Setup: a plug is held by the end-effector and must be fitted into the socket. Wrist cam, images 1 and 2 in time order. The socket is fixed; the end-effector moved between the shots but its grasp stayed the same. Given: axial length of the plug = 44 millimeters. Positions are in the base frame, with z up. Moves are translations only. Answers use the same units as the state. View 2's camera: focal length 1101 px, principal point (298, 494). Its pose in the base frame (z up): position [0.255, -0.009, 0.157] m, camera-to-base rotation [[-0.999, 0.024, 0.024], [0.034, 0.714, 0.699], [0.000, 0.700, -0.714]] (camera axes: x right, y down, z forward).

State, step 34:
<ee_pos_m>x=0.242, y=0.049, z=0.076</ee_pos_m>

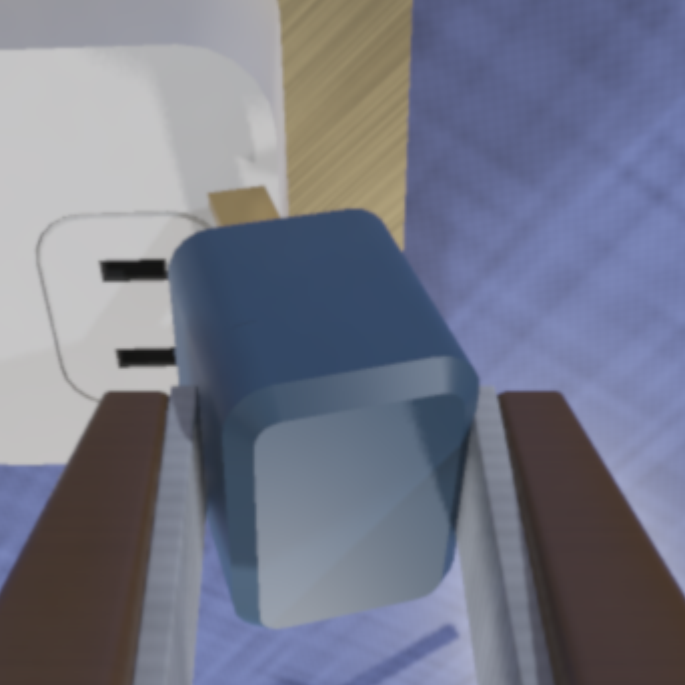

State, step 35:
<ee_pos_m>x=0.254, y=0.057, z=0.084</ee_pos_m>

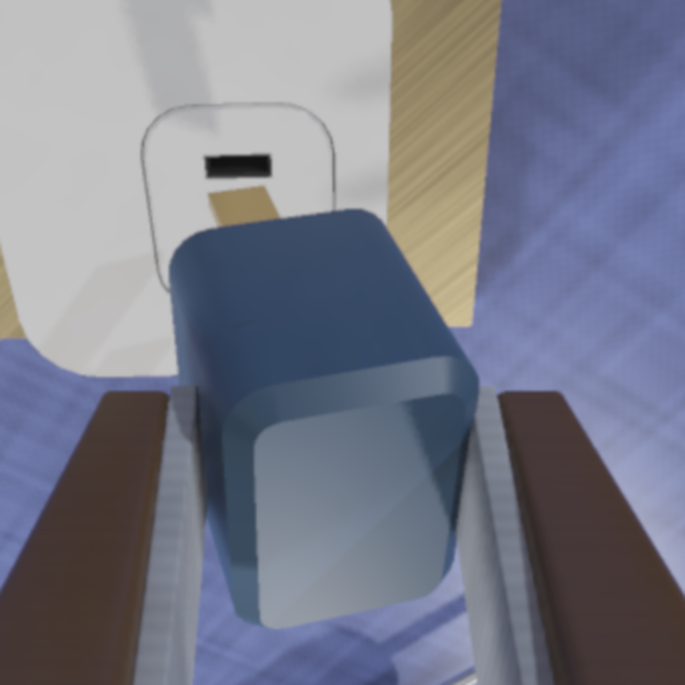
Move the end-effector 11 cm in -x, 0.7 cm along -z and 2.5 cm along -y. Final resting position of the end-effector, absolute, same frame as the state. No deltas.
x=0.144, y=0.032, z=0.077

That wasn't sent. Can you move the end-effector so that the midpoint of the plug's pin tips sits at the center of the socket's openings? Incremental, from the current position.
x=0.000, y=0.002, z=-0.010
